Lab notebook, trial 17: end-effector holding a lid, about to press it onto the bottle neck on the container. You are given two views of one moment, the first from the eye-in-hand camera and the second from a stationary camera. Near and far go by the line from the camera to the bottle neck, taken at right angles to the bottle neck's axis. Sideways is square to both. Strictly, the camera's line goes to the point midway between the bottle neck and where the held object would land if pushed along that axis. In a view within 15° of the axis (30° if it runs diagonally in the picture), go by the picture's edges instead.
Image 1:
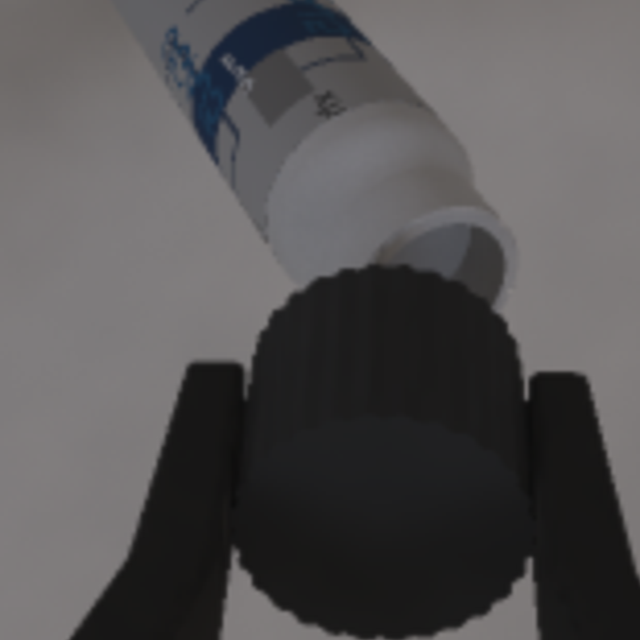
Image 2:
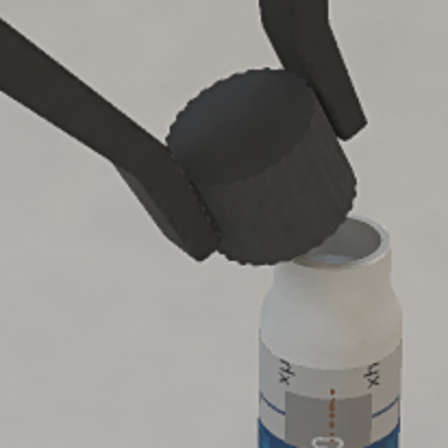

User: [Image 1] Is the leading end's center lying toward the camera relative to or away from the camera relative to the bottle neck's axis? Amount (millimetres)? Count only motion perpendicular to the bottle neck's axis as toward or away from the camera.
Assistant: Toward, 5.6 mm
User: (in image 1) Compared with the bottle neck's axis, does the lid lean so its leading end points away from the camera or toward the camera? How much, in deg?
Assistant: Away, 13°
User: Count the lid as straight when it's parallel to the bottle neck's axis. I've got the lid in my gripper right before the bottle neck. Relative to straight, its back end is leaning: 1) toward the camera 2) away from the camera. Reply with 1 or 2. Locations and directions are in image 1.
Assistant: 1
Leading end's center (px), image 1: (387, 373)
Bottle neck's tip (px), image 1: (437, 290)
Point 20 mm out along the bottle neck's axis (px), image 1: (522, 401)
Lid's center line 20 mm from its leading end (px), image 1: (383, 517)
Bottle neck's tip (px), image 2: (332, 239)
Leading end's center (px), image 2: (282, 206)
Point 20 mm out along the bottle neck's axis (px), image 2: (334, 145)
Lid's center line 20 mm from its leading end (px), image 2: (243, 132)
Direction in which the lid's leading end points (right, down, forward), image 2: [0.36, 0.68, 0.64]
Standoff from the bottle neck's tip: 10.3 mm
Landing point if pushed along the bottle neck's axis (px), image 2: (282, 255)
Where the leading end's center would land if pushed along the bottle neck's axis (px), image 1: (348, 316)
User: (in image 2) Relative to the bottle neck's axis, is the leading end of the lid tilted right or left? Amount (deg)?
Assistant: Right, 21°
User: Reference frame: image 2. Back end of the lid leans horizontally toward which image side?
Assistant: Left
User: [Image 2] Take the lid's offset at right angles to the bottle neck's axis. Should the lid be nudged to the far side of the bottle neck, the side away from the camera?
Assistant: Yes
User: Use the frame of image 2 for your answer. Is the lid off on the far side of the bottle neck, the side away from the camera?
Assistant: No
